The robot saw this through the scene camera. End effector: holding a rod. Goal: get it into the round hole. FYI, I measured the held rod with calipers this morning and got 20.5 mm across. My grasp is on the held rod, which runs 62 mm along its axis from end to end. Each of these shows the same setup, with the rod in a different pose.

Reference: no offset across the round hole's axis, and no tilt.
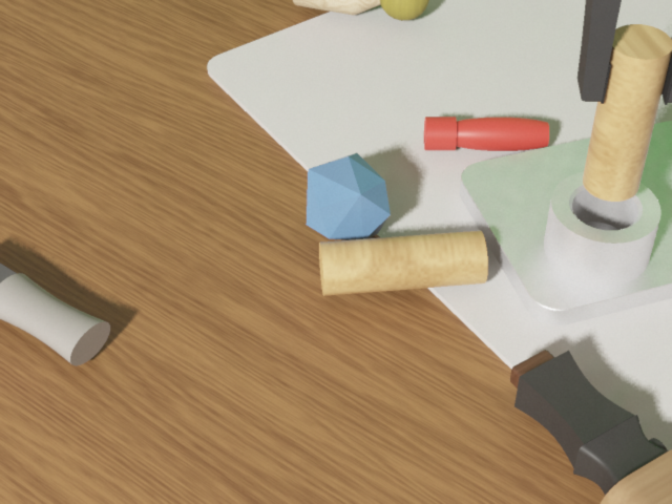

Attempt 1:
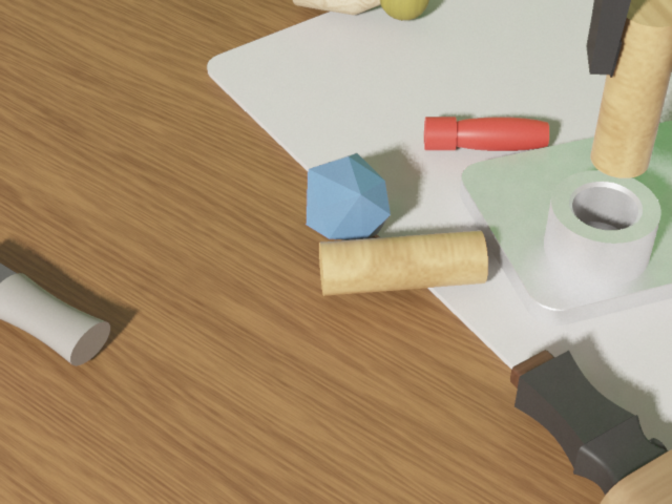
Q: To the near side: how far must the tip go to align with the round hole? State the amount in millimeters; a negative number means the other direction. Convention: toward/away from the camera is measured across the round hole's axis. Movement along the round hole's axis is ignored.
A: -5.6

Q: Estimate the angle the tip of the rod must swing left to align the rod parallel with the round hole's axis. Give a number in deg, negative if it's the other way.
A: 0

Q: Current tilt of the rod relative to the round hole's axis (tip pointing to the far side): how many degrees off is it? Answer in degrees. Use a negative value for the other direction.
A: 0

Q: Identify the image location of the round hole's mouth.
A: [605, 205]

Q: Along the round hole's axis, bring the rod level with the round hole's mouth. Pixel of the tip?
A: [607, 216]

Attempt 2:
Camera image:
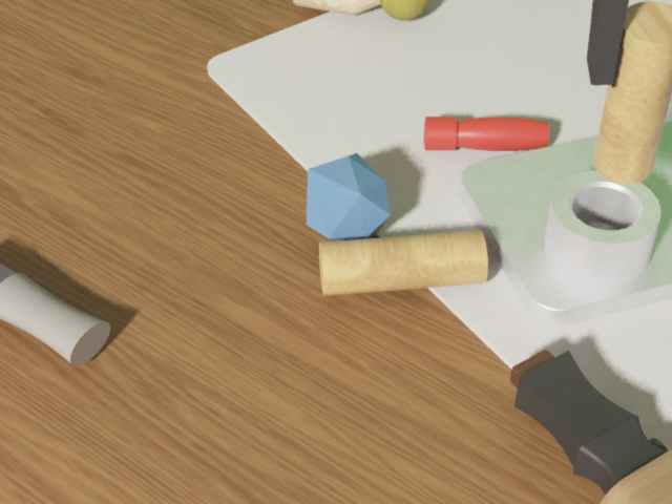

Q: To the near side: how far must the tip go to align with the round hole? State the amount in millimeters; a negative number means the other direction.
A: -10.5

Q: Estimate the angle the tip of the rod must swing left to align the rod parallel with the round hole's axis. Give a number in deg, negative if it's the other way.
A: 0

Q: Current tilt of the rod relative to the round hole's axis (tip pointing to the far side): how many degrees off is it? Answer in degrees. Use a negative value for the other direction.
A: 5

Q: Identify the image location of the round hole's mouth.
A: [605, 205]

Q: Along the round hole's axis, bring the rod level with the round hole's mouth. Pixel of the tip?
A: [609, 225]

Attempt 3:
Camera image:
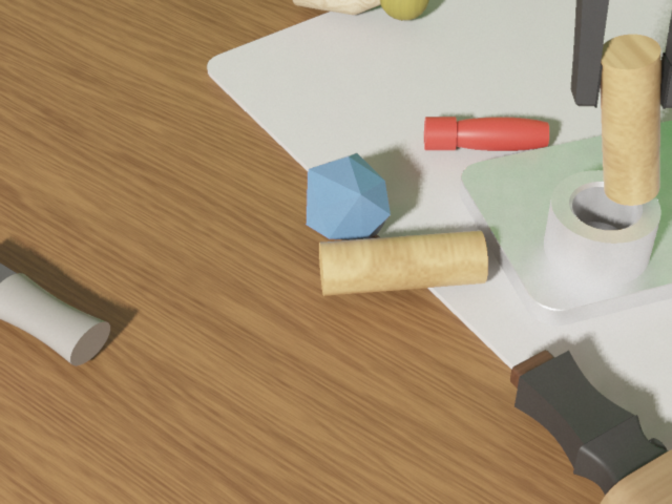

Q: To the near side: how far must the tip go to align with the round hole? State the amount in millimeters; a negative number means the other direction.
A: 9.8

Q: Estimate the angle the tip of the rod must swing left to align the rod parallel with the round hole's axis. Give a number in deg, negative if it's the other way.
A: 10

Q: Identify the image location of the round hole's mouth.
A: [605, 205]

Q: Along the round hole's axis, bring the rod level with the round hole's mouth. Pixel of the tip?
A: [630, 193]

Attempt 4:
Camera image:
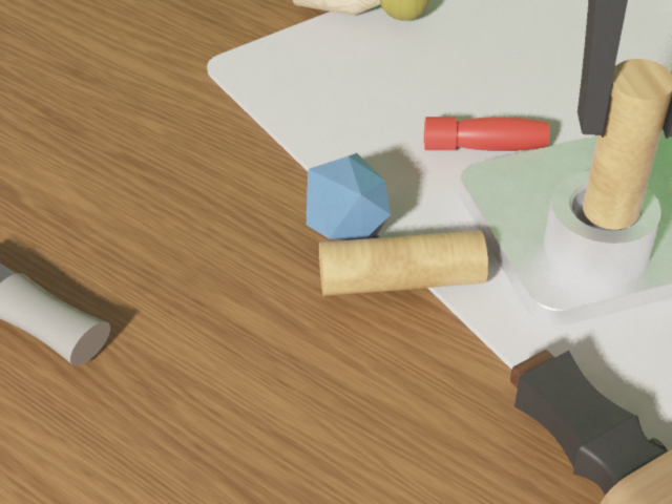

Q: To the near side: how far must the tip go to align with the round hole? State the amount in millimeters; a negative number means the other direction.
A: -6.8

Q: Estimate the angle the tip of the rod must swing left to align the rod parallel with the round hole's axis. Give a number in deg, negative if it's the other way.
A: -1

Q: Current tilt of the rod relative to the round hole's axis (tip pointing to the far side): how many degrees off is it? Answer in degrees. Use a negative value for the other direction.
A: 4

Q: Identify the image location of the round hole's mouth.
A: [605, 205]

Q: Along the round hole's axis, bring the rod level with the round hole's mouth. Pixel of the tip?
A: [608, 218]

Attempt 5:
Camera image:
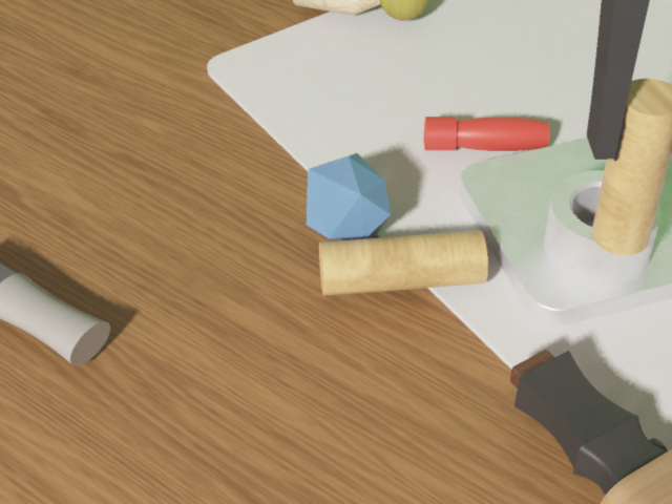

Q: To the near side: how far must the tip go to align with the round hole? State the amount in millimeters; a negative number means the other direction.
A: -16.4

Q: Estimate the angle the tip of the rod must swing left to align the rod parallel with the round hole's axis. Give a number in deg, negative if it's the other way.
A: 0

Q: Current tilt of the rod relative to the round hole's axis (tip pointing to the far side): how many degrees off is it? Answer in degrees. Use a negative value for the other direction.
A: -1

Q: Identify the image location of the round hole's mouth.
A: [605, 205]

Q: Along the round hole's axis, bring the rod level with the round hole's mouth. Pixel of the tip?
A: [619, 238]

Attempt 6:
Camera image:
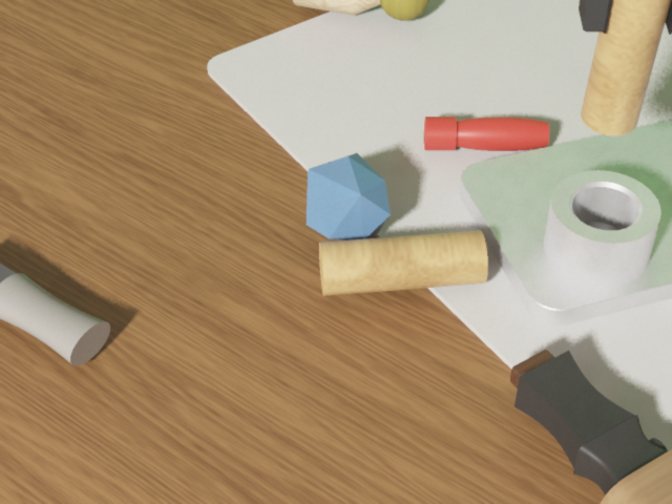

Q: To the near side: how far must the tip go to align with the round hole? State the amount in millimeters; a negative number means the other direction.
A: 9.6

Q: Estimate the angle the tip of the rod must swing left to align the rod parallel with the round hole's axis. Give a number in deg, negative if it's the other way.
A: -2

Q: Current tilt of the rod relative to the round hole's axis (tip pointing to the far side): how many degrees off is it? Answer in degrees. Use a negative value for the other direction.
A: 2

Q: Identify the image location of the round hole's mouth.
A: [605, 205]

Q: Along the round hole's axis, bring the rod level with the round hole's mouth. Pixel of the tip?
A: [595, 186]

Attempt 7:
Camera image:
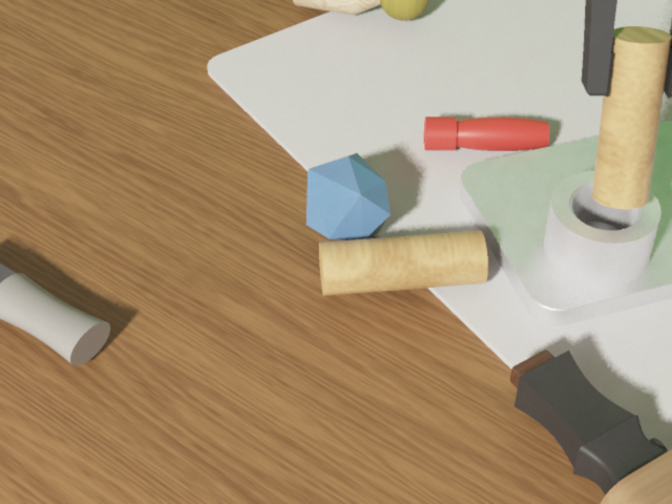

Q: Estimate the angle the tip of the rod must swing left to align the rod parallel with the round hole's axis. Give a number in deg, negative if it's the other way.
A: 5

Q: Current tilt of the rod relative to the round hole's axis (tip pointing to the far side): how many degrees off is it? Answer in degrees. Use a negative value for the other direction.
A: -16

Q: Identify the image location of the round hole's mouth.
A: [605, 205]

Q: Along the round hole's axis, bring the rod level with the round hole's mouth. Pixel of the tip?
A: [617, 207]
